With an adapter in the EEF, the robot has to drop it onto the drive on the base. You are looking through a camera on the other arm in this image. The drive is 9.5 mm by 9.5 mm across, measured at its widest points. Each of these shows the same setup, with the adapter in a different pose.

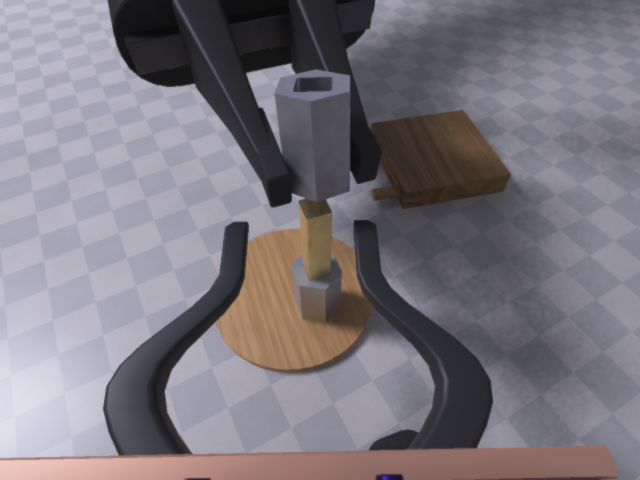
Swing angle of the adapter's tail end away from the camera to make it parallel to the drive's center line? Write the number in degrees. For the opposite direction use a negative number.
-11
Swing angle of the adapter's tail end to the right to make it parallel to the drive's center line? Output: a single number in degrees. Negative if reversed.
2
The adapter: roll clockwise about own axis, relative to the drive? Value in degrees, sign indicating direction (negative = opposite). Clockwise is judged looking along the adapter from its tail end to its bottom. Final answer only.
23
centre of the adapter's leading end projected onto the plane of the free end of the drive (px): (319,215)

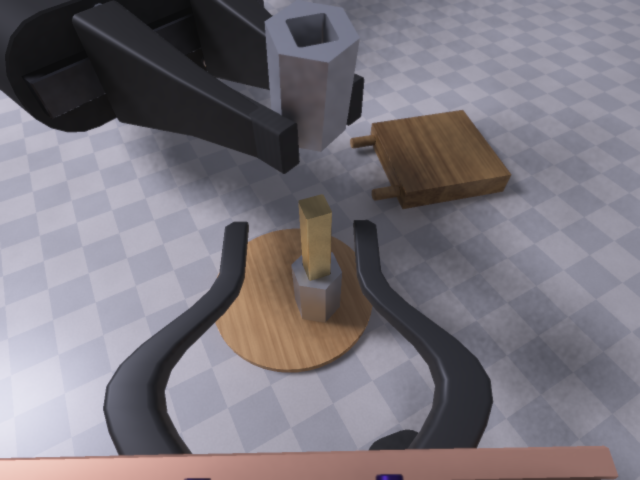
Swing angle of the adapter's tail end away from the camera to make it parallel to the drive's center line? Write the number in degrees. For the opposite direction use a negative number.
11
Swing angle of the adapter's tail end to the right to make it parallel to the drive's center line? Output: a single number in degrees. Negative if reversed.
-3
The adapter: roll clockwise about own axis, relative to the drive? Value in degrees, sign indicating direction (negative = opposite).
0
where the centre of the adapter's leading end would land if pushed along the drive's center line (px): (311,198)
